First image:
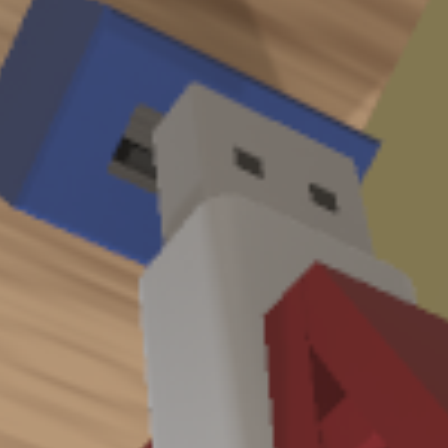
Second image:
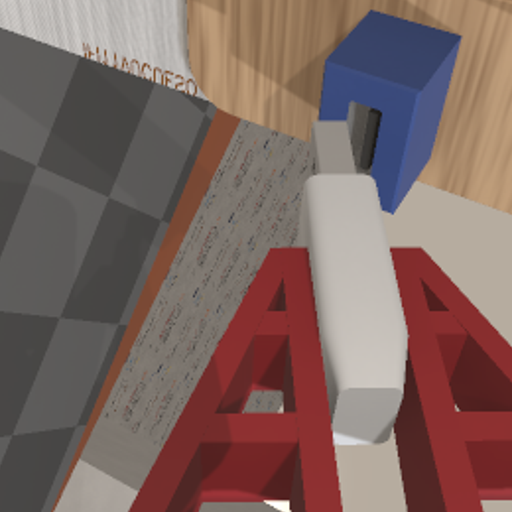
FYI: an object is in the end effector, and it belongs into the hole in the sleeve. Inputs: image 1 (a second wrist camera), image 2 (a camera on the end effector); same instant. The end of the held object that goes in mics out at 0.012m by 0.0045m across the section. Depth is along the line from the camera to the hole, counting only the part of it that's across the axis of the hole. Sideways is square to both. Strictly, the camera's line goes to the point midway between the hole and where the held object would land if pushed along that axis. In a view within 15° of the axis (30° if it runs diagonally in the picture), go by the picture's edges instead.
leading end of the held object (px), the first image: (253, 145)
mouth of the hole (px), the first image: (203, 175)
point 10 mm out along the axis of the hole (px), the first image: (263, 207)
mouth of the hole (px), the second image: (359, 143)
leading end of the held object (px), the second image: (324, 156)
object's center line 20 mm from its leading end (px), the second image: (340, 260)
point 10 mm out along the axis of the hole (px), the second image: (328, 183)
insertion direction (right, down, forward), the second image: [0.51, -0.66, 0.56]
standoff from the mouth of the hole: 5 mm
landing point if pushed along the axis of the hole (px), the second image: (340, 136)
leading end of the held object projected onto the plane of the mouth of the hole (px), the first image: (223, 131)
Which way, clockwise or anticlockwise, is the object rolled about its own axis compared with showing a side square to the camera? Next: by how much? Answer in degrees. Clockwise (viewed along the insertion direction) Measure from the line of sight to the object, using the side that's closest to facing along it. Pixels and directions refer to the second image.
13 deg clockwise
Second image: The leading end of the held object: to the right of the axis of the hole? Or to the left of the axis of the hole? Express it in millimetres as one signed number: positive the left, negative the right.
+3
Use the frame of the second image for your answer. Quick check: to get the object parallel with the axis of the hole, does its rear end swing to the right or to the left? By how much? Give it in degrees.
28 deg left
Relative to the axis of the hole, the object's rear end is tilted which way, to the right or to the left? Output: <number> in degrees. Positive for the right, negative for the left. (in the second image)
+28
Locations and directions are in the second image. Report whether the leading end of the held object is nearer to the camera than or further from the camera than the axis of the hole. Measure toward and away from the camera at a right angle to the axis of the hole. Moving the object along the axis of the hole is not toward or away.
further
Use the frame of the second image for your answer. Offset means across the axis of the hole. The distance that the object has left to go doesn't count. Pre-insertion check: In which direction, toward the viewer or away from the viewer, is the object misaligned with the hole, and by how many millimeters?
Away from the viewer, 1 mm
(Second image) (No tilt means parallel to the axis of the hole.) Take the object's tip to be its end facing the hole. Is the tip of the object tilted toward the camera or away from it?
away
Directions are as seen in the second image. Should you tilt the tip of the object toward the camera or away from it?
toward
